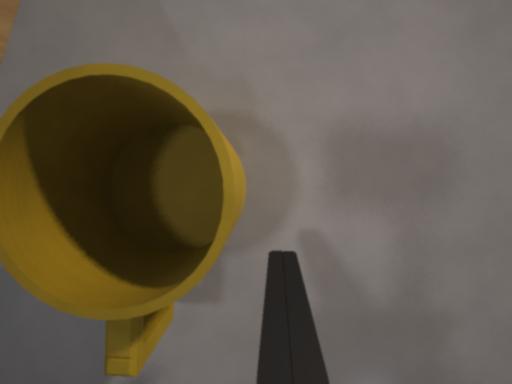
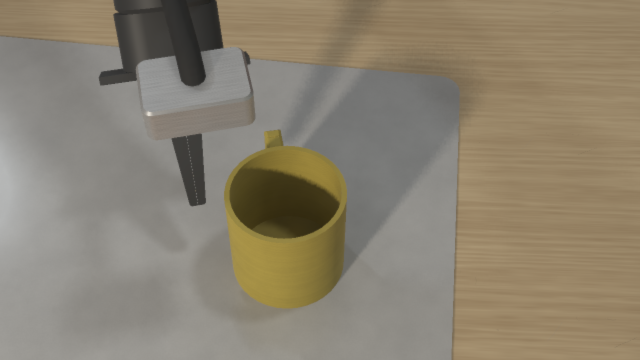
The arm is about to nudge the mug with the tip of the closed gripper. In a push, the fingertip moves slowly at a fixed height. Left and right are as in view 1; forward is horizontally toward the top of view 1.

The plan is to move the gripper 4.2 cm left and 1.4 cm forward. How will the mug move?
It slides along with almost no turn.

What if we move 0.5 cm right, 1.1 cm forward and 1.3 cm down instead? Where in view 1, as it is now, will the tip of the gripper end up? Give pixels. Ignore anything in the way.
(291, 224)

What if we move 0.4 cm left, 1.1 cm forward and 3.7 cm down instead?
(269, 217)

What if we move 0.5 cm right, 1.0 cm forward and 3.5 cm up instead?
(306, 249)

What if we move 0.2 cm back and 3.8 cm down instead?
(276, 240)
